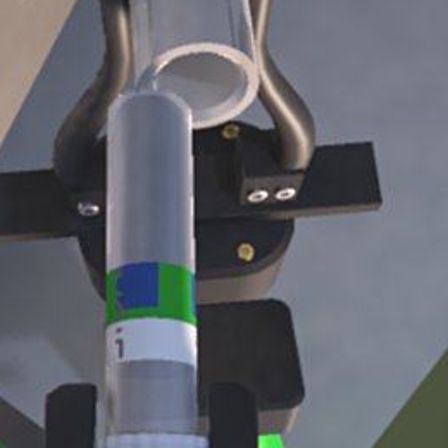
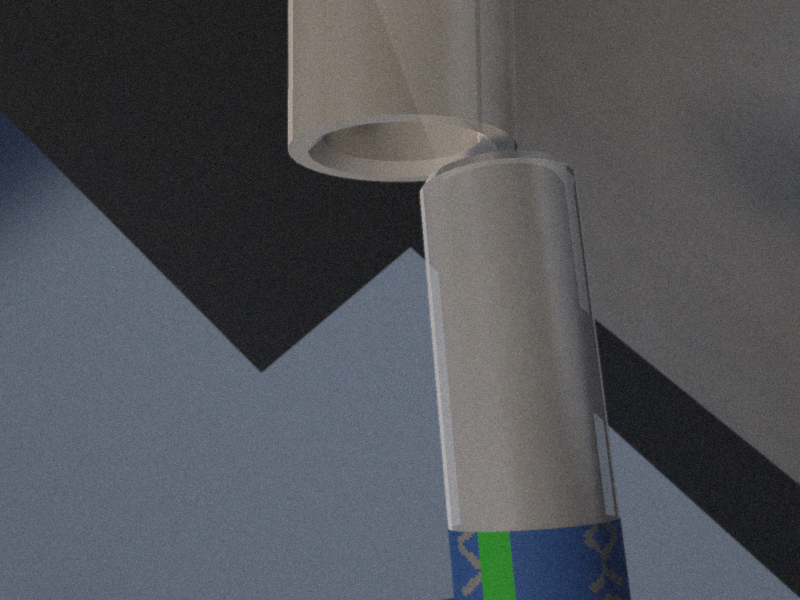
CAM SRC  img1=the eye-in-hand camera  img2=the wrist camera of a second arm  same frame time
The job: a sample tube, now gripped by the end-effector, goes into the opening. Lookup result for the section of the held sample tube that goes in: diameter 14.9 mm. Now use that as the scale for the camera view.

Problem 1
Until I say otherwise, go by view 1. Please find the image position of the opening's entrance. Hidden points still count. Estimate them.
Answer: [197, 89]
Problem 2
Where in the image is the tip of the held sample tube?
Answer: [149, 109]
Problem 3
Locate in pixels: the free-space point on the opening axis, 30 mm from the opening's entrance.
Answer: [213, 236]
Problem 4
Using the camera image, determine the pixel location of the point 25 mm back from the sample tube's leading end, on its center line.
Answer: [150, 238]
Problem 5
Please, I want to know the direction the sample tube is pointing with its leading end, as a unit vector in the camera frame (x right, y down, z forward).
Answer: [-0.01, -0.97, 0.23]
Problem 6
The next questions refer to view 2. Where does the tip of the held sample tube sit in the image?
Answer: [496, 177]
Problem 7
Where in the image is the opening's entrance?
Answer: [402, 152]
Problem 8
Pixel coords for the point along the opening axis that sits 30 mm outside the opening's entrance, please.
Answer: [405, 464]
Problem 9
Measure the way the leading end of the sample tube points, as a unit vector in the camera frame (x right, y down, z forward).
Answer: [-0.08, -0.98, 0.20]
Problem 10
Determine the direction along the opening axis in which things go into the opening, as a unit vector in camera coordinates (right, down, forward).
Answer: [-0.01, -0.99, 0.11]
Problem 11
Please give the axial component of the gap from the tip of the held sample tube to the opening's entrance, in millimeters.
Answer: 2.8
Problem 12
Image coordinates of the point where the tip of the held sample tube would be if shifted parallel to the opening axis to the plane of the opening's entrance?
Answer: [495, 148]
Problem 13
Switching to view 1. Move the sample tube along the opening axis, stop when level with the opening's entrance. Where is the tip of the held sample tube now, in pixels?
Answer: [148, 96]
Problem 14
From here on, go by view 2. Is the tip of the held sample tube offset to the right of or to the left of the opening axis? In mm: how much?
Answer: 9.0 mm right
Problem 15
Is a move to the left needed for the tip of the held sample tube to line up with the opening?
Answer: Yes
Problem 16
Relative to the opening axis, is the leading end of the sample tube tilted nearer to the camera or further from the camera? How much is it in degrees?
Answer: 5° further
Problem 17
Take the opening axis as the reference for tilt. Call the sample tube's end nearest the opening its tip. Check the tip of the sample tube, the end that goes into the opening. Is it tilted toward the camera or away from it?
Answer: Away from it
